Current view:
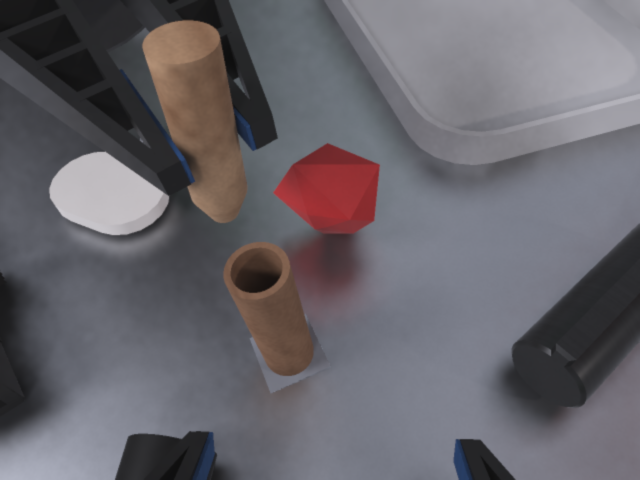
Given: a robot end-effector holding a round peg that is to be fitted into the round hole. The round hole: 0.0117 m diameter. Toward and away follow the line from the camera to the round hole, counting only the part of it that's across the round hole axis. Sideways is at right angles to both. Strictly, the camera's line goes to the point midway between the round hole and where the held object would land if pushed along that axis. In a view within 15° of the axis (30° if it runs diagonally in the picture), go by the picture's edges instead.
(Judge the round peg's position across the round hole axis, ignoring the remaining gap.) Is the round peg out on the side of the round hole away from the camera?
Yes
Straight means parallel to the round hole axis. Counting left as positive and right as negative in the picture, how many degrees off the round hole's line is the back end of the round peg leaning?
-6°
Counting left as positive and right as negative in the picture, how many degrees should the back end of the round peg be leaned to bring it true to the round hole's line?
6°
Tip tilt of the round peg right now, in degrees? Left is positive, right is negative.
+6°
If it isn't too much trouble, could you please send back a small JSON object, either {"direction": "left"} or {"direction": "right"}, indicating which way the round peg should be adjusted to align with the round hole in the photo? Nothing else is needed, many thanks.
{"direction": "right"}
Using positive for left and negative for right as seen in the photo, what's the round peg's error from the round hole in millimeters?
+2 mm
